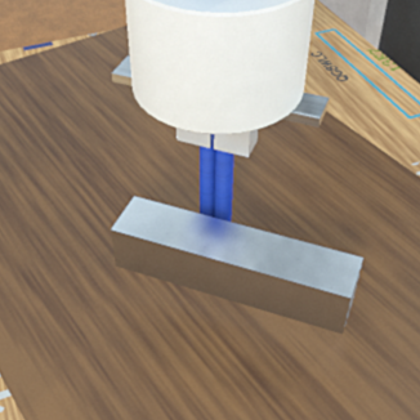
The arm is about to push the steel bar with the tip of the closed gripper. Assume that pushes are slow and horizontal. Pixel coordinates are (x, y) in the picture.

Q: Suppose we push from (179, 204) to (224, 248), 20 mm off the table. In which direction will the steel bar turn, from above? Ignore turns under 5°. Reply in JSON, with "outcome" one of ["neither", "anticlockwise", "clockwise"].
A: {"outcome": "anticlockwise"}
